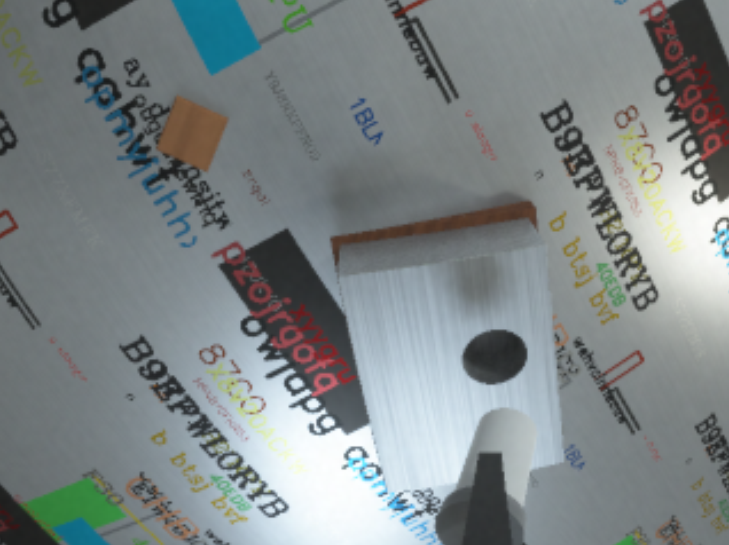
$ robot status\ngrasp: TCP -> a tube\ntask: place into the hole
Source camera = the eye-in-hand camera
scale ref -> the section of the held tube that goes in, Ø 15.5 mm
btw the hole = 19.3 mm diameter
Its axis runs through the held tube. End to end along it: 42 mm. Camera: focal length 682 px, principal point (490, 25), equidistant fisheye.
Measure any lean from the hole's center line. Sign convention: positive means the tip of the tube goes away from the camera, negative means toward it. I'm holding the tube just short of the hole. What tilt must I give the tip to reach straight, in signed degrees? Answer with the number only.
-9
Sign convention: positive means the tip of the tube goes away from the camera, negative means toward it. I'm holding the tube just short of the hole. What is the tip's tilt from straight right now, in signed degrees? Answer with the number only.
9
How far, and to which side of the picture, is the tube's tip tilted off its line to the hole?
17° to the right
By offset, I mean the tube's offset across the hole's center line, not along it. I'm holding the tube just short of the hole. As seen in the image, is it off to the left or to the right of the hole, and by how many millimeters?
To the left, 3 mm
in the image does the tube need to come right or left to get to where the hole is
right
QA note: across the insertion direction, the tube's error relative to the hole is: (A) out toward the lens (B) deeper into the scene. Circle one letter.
B
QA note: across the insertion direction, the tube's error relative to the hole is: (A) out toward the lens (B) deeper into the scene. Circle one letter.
B
